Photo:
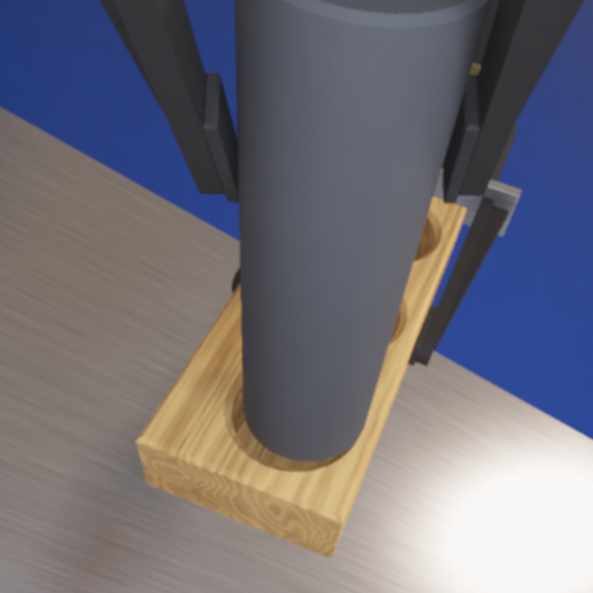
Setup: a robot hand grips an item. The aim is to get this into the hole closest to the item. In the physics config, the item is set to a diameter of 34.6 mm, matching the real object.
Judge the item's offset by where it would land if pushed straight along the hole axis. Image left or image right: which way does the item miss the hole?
Image right
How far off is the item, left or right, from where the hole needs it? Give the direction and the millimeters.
2.9 mm right
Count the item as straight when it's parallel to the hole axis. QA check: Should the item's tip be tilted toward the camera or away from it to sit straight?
The tip should be tilted 2° toward the camera.
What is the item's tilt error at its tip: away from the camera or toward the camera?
The tip is off by 2° away from the camera.
